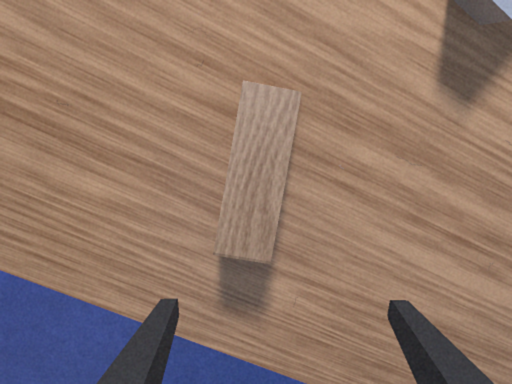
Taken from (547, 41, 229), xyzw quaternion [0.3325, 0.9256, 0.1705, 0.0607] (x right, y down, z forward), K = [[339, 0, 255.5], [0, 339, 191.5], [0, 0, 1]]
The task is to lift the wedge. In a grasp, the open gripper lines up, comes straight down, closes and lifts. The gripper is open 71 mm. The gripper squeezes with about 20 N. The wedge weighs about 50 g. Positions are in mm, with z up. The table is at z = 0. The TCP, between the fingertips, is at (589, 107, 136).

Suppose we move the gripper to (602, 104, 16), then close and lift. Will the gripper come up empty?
No

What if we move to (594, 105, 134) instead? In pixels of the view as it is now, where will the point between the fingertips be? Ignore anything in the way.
(267, 308)
